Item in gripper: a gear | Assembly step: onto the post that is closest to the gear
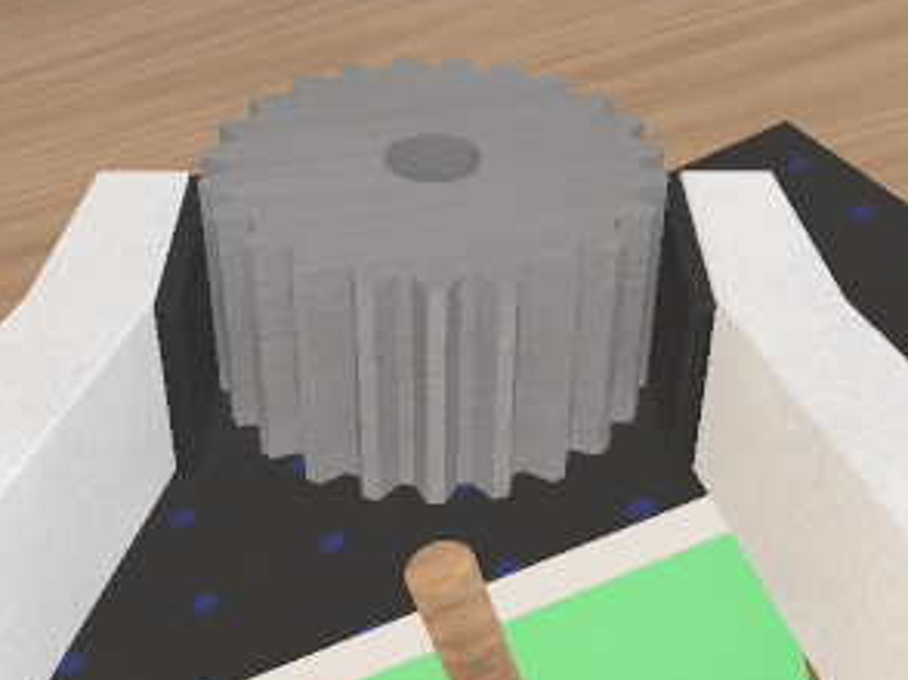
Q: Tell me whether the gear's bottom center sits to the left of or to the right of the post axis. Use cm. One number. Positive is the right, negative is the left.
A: +0.71
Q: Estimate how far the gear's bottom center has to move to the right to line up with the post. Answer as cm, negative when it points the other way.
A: -0.71
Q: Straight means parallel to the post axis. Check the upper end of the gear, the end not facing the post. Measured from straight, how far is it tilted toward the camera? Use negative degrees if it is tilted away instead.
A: 5.2°
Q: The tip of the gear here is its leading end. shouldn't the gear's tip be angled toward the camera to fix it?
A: yes
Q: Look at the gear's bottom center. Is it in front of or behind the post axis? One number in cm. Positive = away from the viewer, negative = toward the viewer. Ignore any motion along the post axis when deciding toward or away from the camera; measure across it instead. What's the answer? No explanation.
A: -0.75
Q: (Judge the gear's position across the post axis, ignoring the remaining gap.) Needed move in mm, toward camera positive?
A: -7.5 mm
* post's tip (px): [437, 561]
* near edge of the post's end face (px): [443, 580]
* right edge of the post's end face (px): [463, 551]
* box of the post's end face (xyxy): [410, 541, 463, 582]
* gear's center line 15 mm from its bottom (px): [432, 220]
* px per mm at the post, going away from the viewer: 6.3
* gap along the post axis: 3.11 cm
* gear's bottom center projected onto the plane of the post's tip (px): [516, 583]
